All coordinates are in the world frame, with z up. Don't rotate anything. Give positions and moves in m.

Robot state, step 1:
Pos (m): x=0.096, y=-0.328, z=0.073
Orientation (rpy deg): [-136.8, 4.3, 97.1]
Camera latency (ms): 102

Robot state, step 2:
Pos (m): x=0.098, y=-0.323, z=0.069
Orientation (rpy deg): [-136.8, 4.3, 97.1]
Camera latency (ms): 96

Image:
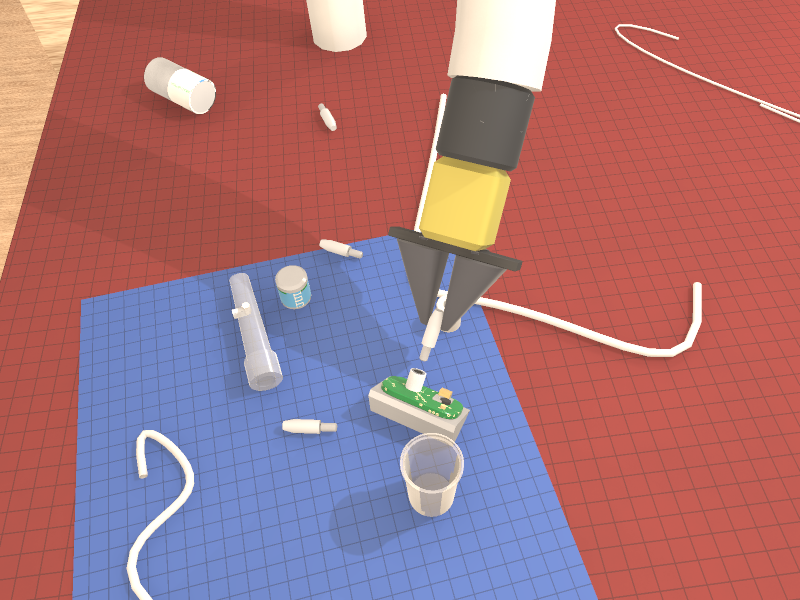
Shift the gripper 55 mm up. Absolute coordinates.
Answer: x=0.098, y=-0.323, z=0.124
